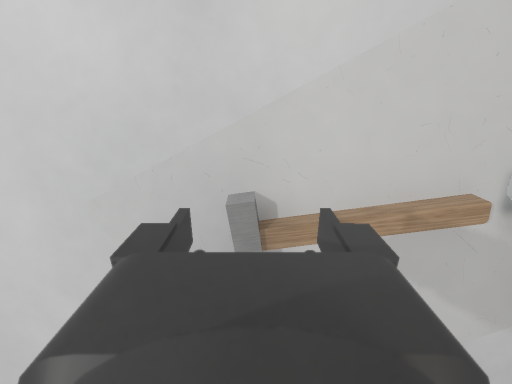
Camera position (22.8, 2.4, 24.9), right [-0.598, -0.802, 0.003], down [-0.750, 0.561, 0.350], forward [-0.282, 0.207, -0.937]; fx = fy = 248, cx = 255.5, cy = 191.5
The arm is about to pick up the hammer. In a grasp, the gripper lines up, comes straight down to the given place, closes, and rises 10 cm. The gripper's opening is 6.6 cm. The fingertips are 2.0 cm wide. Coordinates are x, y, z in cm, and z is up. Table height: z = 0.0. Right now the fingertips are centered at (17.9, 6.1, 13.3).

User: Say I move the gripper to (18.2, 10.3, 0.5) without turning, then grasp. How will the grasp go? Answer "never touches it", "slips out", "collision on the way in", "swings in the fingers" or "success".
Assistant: collision on the way in

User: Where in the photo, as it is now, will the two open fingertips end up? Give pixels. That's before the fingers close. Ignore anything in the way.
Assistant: (189, 185) and (252, 186)

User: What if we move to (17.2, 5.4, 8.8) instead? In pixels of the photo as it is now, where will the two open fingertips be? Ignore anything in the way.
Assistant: (221, 195) and (316, 195)

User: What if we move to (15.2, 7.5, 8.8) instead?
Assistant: (217, 231) and (306, 231)

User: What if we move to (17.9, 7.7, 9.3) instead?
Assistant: (188, 208) and (284, 209)

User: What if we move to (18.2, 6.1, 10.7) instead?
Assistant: (199, 201) and (305, 201)

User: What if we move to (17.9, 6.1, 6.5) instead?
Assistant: (212, 183) and (297, 183)

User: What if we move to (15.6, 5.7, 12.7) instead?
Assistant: (227, 244) and (343, 244)

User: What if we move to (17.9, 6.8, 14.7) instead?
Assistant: (173, 245) and (311, 245)

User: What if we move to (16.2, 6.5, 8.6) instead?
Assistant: (219, 213) and (310, 213)
